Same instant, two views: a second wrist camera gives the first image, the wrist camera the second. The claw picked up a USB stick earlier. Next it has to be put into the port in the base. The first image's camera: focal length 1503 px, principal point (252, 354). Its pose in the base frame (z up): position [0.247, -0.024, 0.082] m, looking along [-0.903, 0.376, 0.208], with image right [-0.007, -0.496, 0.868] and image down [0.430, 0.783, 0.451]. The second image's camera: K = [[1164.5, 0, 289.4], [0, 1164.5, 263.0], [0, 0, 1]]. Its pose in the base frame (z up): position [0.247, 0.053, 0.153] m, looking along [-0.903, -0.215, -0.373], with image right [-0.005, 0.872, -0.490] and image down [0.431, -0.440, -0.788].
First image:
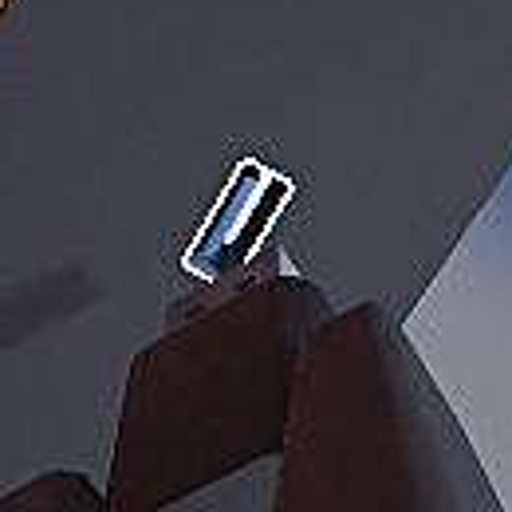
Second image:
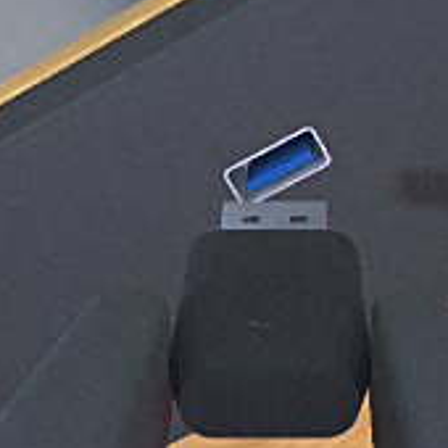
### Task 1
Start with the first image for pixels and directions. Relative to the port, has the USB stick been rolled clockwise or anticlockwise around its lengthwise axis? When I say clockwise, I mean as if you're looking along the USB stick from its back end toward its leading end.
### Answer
clockwise
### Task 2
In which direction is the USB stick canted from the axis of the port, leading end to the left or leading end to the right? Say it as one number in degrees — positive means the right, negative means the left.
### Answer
0
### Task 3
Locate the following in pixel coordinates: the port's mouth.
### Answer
(237, 225)
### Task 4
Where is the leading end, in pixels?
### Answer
(235, 293)
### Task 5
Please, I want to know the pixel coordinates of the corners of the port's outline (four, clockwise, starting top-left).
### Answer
(246, 160), (291, 185), (229, 286), (184, 263)
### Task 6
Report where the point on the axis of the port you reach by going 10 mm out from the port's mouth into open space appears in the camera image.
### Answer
(235, 261)
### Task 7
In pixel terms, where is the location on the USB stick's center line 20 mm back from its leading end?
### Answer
(229, 392)
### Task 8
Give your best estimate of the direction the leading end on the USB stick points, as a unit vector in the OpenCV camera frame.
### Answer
[0.01, -0.43, 0.90]
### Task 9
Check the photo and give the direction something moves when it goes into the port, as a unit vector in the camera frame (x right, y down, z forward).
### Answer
[0.01, -0.43, 0.90]
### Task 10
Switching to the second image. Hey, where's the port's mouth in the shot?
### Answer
(277, 167)
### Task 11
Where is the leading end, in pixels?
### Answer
(275, 218)
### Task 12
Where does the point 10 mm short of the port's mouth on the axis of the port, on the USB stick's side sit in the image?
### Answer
(275, 196)
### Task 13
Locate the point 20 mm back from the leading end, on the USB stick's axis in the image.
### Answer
(272, 296)
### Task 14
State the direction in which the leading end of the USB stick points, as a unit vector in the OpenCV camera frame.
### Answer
[0.00, -0.43, 0.90]
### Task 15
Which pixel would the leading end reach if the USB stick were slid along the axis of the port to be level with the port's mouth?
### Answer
(277, 166)
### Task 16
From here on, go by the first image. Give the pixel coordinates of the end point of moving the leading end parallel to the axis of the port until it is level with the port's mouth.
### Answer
(237, 226)
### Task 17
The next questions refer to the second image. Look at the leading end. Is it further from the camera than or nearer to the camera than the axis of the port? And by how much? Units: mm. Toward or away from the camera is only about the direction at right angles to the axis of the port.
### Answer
0.2 mm nearer
